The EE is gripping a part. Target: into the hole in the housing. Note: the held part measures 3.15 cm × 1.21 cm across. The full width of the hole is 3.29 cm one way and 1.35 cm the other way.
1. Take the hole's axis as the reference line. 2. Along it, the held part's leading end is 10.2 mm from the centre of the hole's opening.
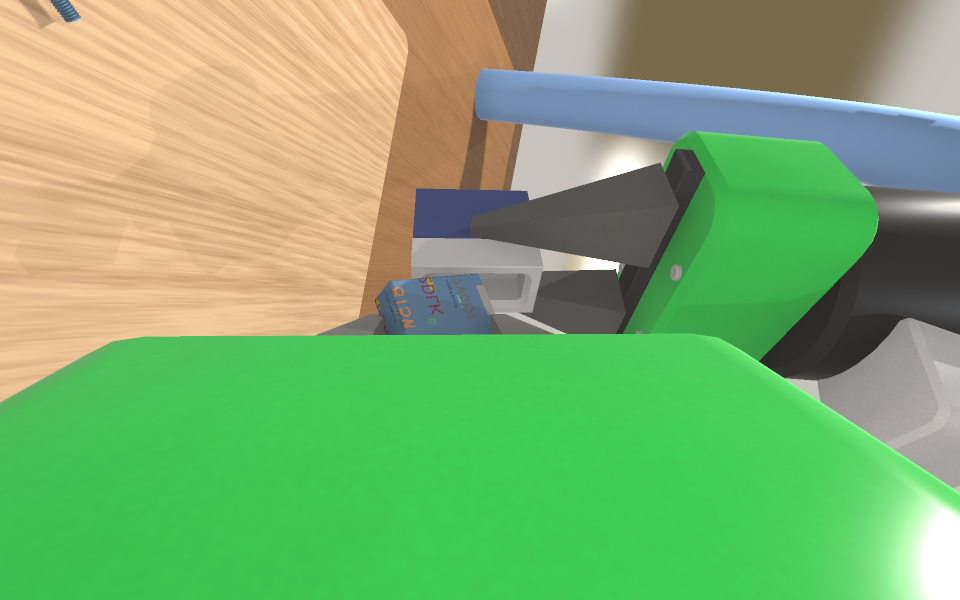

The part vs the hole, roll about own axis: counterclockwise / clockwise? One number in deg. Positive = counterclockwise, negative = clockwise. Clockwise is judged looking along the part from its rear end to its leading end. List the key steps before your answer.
Across its leading end, its midline runs from (382, 290) to (468, 282)
Matched to the hole, that would run from (378, 300) to (476, 272)
So it's rolled about 26° clockwise
Final answer: -26
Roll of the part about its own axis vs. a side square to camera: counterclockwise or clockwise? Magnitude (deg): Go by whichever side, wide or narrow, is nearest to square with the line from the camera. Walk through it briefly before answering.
Across its leading end, its midline runs from (382, 290) to (468, 282)
Square to the camera, that would run from (379, 303) to (476, 268)
So it's rolled about 36° clockwise
Final answer: Clockwise, 36°
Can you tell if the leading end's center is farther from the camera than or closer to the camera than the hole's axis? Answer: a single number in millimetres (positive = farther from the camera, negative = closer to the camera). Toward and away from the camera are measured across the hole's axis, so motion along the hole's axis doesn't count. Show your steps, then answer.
Leading end at (428, 285), hole at (475, 291)
Gap along the axis ≈ 10.2 mm
Pushed straight in, it lands at (429, 262)
Its miss has a component of 30.0 px closer to the camera
Scale that way ≈ 2.14 px/mm
Offset = 30.0 / 2.14 = 14.0 mm
Final answer: -14.0
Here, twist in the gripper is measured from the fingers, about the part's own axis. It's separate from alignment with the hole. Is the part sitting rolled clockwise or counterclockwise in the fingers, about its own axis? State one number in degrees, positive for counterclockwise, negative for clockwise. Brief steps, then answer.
Across its leading end, its midline runs from (382, 290) to (468, 282)
Square in the fingers, that would run from (378, 301) to (476, 270)
So it's rolled about 30° clockwise
Final answer: -30
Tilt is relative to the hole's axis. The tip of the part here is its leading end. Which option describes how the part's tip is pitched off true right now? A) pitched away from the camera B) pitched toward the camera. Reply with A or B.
B
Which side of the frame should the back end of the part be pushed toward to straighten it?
Left
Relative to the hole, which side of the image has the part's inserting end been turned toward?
Left
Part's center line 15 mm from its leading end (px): (445, 331)
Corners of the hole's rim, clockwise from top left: (426, 277), (526, 277), (521, 304), (427, 304)
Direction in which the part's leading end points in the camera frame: [-0.36, -0.89, 0.29]
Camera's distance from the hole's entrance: 14.7 cm
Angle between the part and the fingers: 54°
